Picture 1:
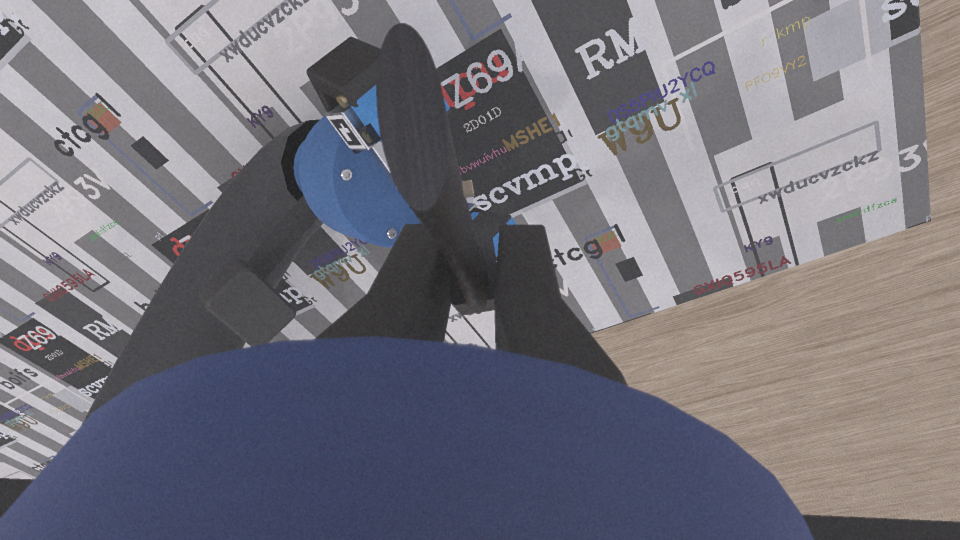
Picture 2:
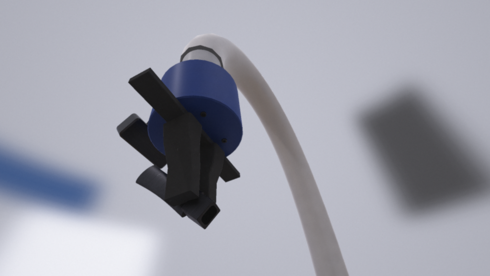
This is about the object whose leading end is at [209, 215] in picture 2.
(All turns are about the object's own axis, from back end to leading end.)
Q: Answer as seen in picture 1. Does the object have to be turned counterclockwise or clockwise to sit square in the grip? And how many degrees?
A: clockwise, 10°
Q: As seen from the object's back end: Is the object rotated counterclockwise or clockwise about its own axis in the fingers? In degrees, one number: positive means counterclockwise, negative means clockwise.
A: 10
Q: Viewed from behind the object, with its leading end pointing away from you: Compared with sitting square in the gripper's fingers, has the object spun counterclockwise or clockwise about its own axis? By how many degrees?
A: counterclockwise, 10°
